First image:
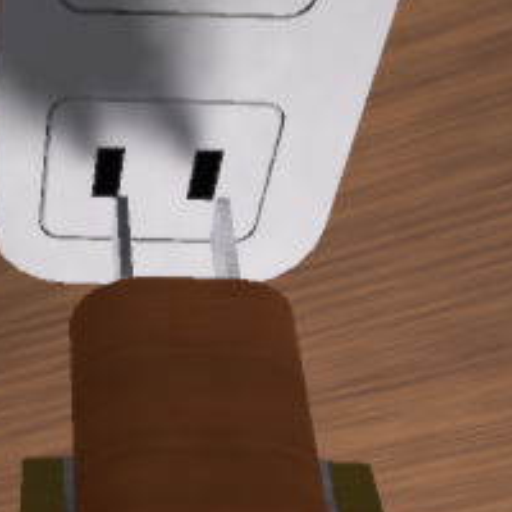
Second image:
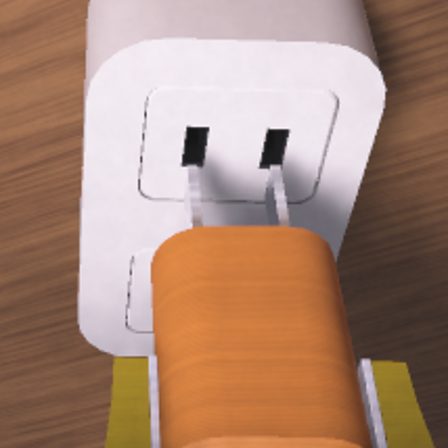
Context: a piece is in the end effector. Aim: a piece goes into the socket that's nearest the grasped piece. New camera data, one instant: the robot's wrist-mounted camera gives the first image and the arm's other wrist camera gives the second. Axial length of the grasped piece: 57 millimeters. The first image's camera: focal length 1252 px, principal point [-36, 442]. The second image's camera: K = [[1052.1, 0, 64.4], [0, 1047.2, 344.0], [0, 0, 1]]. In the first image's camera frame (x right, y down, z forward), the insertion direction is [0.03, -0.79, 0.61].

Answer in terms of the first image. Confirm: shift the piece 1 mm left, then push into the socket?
Yes. It's already straight, so go ahead.

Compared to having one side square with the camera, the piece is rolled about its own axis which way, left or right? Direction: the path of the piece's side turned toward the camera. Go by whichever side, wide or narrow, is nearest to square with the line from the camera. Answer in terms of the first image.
Right
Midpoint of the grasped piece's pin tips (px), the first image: [169, 213]
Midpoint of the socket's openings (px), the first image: [156, 174]
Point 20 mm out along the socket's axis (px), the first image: [167, 283]
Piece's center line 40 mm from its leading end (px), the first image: [194, 469]
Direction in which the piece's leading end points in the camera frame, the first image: [0.03, -0.80, 0.59]
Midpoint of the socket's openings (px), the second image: [234, 148]
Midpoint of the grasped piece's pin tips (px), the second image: [231, 179]
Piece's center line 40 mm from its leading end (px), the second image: [255, 380]
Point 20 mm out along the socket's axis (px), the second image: [244, 237]
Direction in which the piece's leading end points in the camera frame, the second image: [0.02, -0.77, 0.64]
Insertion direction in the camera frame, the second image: [0.02, -0.78, 0.63]
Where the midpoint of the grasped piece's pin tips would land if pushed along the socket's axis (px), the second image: [227, 148]
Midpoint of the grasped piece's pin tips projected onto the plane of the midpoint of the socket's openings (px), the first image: [164, 174]

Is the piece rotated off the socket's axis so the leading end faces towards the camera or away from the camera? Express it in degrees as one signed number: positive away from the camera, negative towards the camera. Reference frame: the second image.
1
